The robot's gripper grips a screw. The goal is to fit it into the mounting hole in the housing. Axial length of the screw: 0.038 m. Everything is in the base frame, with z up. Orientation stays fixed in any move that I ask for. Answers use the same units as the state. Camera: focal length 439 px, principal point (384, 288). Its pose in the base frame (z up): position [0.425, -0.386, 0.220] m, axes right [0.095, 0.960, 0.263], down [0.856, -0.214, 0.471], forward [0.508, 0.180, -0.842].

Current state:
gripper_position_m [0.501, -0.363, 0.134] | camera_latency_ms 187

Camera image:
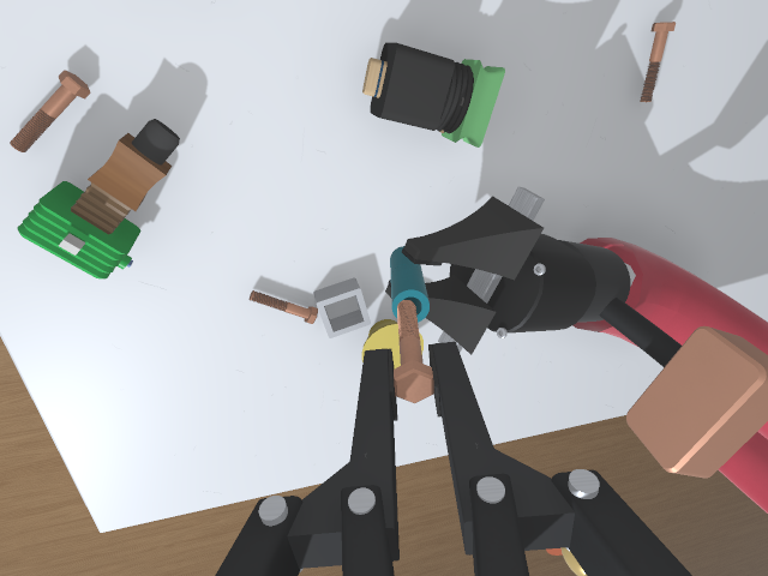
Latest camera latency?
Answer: 187 ms
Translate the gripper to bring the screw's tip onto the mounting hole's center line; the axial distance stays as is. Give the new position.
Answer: [0.504, -0.362, 0.135]
